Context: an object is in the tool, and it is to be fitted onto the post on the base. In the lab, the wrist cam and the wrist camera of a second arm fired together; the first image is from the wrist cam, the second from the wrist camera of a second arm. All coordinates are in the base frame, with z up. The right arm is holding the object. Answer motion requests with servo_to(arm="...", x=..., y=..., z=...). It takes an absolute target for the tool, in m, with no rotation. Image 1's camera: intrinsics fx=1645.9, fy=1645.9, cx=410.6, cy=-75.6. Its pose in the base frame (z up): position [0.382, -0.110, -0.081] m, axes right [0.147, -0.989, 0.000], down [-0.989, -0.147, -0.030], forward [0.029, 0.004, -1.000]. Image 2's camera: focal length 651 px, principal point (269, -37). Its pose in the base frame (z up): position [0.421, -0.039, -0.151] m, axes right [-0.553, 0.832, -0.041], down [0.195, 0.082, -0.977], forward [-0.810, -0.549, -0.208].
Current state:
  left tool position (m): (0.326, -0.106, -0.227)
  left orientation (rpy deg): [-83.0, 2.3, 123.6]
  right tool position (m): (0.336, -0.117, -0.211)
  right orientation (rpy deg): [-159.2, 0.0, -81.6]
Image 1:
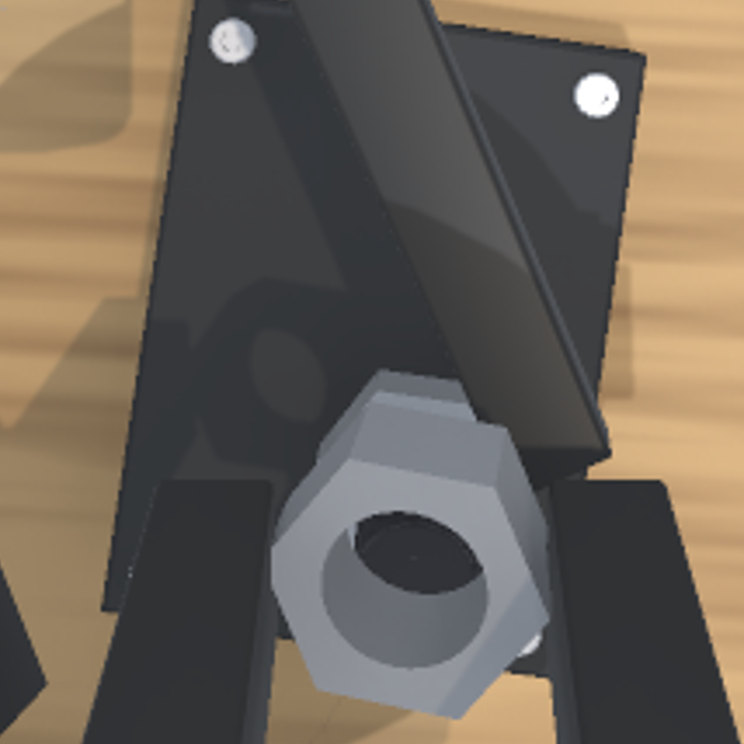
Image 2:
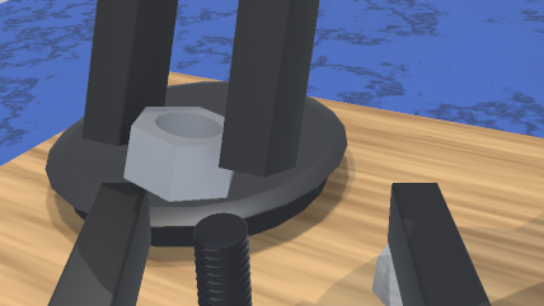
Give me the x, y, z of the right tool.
(0.336, -0.117, -0.211)

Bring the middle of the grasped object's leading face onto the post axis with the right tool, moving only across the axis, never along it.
servo_to(arm="right", x=0.324, y=-0.118, z=-0.211)
